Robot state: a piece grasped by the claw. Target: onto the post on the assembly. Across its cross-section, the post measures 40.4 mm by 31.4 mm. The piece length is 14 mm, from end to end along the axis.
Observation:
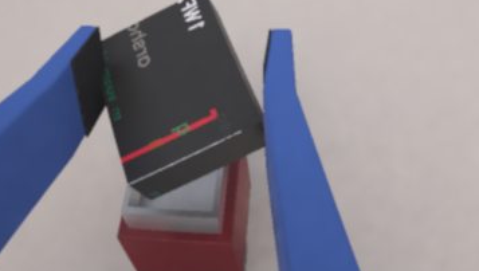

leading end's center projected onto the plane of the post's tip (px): [204, 175]
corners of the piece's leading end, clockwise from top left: [112, 68], [219, 14], [276, 141], [151, 200]

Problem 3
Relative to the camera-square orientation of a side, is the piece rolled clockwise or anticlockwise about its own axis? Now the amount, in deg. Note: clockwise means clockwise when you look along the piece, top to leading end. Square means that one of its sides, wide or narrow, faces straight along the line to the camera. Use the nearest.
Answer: clockwise, 18°

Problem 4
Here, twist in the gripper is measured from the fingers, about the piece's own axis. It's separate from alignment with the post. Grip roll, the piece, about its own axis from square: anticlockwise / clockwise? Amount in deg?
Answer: anticlockwise, 25°

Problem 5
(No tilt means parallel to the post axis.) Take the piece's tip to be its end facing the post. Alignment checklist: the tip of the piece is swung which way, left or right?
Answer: right

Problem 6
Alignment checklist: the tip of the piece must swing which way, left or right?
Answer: left
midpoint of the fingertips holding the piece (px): [185, 65]

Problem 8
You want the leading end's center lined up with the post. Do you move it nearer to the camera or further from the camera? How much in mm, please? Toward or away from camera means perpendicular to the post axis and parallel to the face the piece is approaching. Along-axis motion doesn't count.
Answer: further, 7.2 mm
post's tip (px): [177, 163]
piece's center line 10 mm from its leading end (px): [172, 86]

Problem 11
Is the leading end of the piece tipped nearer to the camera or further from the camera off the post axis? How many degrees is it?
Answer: further, 10°

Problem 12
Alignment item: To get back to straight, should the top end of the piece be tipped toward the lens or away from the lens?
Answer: The top end should be tipped 10° away from the lens.
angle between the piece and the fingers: 58°

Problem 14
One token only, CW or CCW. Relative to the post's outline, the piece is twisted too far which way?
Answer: CCW

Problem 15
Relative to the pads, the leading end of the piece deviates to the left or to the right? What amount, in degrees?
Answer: right, 12°
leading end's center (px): [186, 102]
